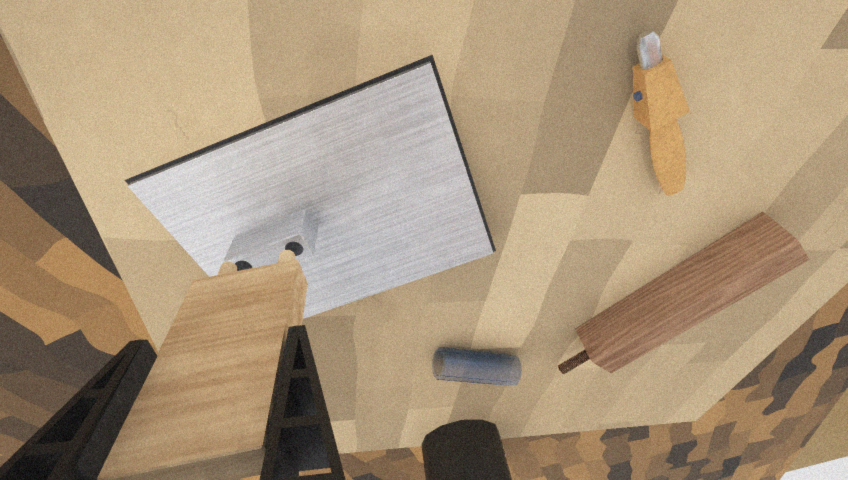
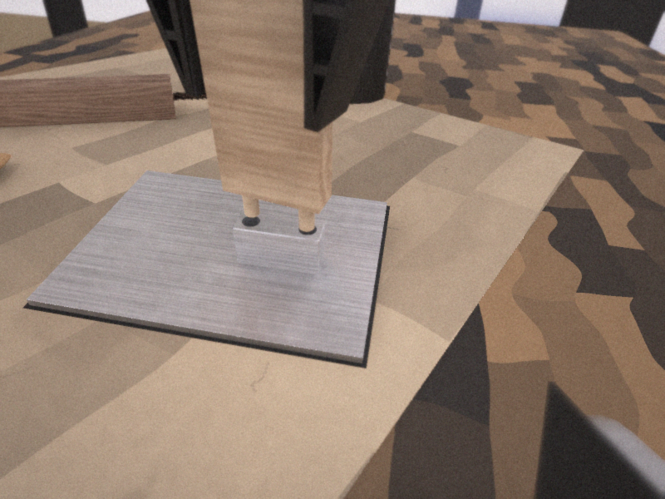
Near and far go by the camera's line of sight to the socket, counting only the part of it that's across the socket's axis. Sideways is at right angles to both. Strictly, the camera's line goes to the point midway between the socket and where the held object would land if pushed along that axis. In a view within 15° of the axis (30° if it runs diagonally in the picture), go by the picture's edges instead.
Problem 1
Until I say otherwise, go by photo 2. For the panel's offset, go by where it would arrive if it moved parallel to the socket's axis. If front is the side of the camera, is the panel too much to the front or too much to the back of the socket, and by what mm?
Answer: Too much to the front, 3.0 mm.
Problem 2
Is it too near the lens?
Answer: Yes
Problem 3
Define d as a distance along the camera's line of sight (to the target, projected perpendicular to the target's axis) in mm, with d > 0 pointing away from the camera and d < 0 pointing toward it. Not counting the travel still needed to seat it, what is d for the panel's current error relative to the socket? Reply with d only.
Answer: -3.0
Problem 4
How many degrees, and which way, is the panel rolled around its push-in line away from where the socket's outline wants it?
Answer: 11° clockwise.
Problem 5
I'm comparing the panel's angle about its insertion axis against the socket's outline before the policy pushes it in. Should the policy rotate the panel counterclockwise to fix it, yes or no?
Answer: Yes.
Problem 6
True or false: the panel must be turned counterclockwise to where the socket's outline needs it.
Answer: True
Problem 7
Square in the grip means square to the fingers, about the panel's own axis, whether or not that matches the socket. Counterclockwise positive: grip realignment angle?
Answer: -8°
